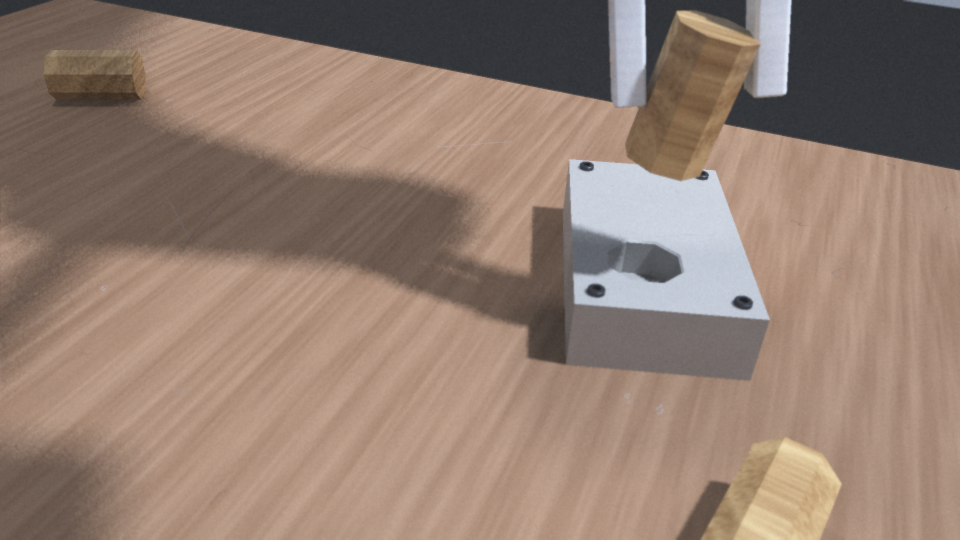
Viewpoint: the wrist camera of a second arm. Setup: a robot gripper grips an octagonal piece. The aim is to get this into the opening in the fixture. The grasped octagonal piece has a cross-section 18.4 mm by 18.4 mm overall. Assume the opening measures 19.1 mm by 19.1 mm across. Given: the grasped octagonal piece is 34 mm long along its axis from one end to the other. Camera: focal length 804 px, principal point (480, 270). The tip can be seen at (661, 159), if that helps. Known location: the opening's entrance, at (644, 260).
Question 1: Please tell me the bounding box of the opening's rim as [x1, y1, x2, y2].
[608, 240, 681, 281]
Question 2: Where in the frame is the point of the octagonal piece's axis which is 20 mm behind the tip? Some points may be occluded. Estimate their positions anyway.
(693, 84)
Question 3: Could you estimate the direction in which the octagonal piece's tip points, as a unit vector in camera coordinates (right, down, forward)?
[-0.24, 0.79, 0.57]
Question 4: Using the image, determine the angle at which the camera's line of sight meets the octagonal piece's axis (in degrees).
67
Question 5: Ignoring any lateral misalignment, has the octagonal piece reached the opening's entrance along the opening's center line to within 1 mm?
No
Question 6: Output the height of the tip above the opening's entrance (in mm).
31
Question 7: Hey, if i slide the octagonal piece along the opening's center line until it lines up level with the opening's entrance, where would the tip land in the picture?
(641, 265)
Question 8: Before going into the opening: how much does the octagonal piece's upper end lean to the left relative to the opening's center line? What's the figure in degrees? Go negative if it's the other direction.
-11
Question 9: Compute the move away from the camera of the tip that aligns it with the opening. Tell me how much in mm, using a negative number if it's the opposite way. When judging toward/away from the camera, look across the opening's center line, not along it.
3
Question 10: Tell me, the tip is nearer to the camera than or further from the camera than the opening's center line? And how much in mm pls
3 mm nearer
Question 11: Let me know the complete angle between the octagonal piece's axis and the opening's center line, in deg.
11
